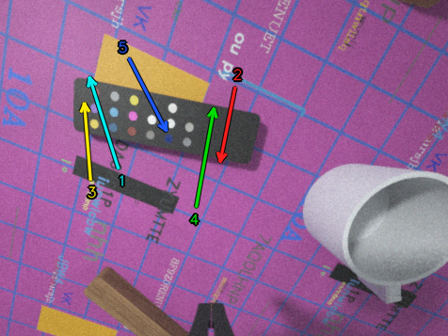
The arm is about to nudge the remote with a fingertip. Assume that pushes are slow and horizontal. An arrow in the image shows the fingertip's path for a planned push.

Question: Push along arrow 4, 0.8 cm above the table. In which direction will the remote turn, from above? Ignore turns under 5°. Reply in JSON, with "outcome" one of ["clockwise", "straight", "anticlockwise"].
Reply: {"outcome": "anticlockwise"}
